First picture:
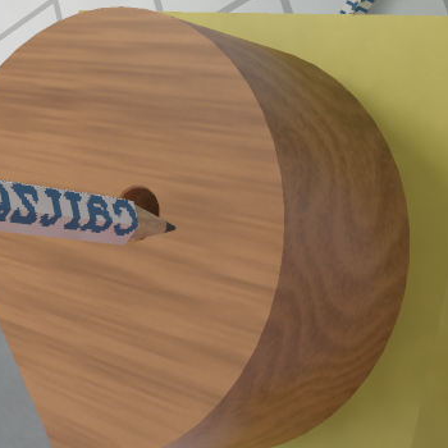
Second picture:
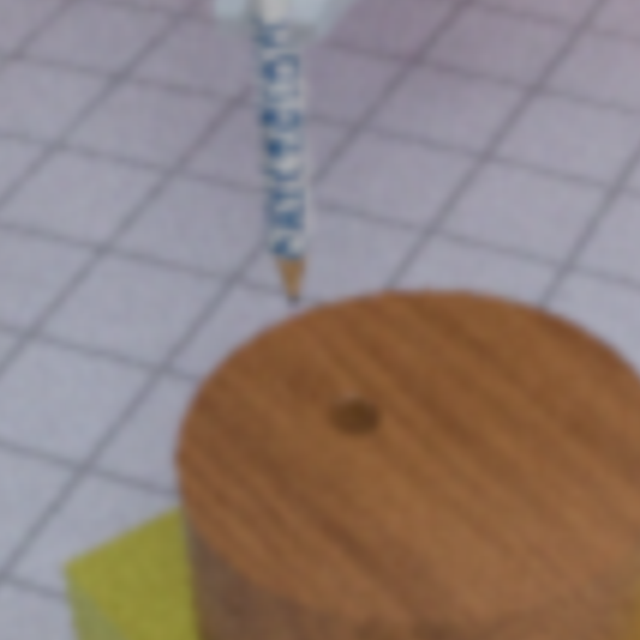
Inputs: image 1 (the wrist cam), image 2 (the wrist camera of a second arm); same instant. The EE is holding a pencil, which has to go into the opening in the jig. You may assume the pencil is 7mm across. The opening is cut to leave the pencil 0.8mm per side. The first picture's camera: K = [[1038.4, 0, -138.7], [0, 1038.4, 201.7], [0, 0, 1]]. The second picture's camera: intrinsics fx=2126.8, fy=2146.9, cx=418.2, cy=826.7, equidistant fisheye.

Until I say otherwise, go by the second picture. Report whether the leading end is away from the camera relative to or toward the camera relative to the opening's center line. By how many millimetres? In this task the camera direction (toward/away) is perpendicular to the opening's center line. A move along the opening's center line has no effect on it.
Away, 14.1 mm

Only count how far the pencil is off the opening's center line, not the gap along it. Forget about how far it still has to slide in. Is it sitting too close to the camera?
No

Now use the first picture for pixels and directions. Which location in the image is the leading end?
(173, 228)

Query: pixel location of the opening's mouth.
(136, 213)

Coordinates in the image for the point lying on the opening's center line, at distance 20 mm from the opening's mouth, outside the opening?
(49, 201)

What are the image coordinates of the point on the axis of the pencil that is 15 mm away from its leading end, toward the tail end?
(103, 218)

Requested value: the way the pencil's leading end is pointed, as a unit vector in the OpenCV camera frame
[0.81, 0.10, 0.58]

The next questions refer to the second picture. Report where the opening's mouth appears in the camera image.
(353, 415)

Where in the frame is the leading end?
(294, 307)

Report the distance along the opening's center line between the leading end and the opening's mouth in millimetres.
11.1 mm

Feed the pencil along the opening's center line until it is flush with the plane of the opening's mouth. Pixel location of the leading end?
(297, 361)

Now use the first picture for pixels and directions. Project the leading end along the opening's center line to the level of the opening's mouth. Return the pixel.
(221, 234)
